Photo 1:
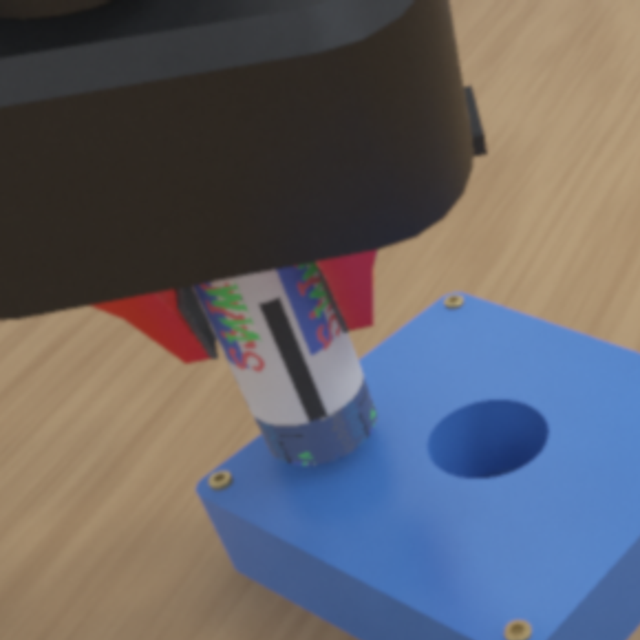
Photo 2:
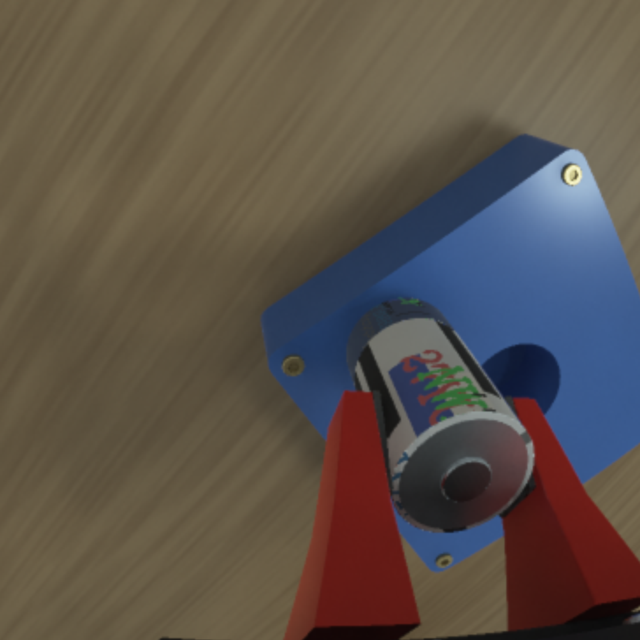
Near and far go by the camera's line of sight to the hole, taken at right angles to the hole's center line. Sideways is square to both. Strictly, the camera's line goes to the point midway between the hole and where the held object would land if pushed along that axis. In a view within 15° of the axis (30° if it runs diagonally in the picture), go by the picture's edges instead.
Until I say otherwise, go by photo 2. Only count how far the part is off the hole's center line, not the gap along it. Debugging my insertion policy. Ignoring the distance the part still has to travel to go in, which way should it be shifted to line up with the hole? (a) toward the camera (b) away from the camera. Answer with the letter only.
b

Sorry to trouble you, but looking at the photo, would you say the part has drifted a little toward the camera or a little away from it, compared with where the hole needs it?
toward

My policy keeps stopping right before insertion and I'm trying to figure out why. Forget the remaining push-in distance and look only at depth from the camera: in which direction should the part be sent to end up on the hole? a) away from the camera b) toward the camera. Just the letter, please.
a

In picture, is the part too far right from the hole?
No

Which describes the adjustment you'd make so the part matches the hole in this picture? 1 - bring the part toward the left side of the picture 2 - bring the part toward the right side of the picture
2

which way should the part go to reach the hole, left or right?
right

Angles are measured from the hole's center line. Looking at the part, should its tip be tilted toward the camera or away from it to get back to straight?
toward

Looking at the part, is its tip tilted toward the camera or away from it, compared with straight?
away
